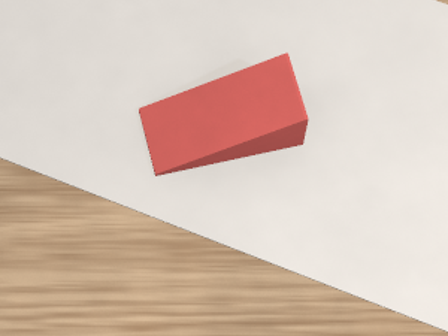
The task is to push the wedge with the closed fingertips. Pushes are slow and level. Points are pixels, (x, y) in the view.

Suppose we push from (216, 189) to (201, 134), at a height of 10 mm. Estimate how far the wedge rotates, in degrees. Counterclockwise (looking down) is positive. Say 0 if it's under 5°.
-25
